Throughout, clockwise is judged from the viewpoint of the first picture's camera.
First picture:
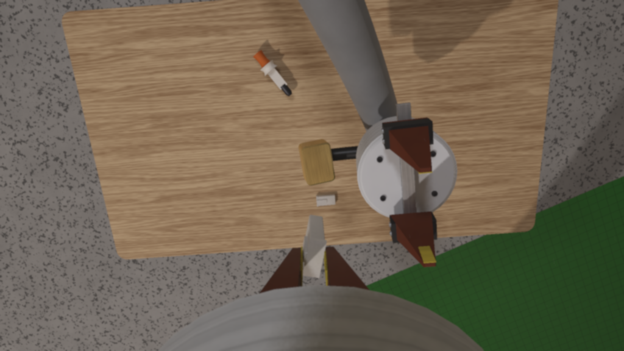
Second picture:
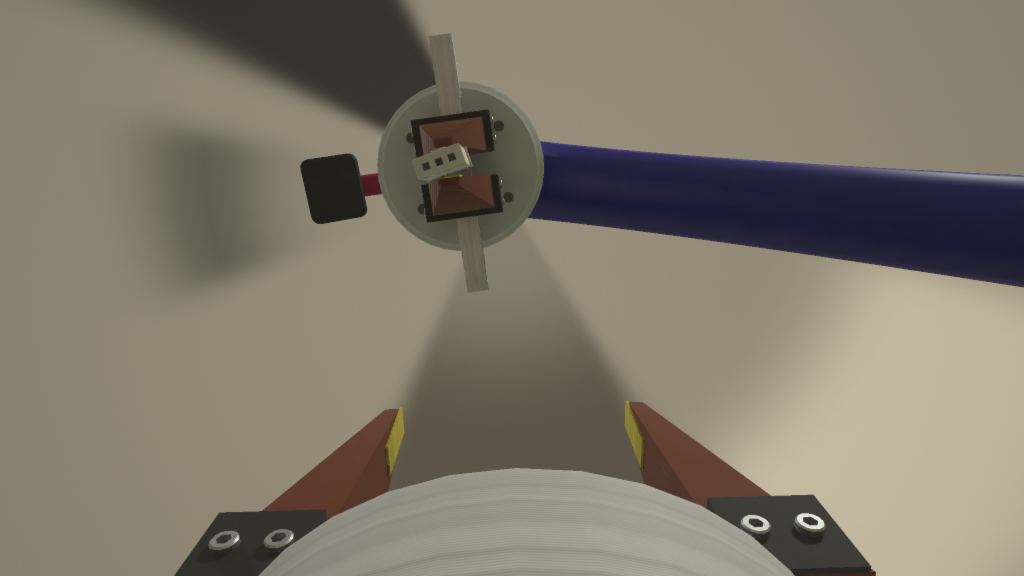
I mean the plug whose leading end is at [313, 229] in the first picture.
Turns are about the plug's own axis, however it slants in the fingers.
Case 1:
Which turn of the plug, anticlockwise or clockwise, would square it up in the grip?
Anticlockwise
